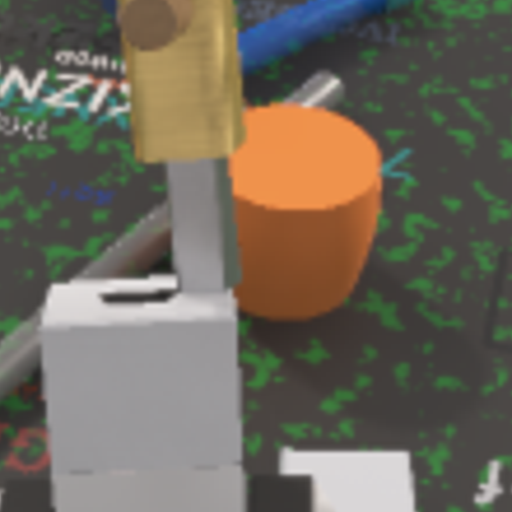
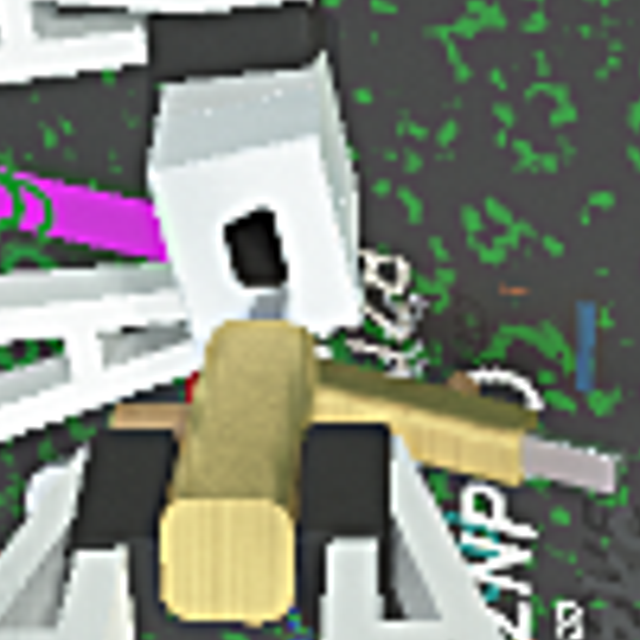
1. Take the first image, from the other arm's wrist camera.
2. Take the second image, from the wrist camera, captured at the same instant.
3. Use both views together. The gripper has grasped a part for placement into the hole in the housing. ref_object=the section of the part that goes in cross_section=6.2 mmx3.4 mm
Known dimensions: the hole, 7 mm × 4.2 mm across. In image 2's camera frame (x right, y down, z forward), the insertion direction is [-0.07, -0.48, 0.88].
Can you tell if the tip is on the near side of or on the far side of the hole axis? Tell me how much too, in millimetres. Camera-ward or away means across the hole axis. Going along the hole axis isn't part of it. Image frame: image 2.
far side, 6.0 mm
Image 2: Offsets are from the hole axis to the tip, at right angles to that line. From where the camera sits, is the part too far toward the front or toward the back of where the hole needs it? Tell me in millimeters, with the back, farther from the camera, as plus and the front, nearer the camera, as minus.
+6.0 mm
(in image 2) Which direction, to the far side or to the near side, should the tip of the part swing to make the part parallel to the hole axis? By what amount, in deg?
near side, 2.6°
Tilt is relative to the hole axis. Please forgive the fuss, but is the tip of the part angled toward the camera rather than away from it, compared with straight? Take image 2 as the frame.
No
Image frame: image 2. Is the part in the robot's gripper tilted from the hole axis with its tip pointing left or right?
right
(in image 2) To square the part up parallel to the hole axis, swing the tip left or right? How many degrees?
left, 2.8°
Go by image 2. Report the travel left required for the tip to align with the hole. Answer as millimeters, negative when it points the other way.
1.8
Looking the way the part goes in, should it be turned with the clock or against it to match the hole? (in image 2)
Against it
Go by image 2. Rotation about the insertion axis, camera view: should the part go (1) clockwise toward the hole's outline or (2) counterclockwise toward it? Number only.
2
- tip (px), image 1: (206, 287)
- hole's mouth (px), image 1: (138, 297)
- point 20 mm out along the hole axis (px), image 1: (127, 83)
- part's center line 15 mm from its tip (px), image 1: (189, 130)
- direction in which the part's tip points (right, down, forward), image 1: [0.08, 0.90, 0.44]
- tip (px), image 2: (272, 319)
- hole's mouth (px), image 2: (255, 250)
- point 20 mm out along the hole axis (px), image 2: (249, 341)
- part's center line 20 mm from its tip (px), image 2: (256, 405)
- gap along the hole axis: 0.6 mm
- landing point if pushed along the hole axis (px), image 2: (272, 316)
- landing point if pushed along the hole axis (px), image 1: (206, 293)
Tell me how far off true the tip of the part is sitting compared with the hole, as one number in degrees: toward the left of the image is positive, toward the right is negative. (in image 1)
-3.4°
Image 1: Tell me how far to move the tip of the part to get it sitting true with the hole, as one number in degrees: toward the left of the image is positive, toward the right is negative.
3.4°
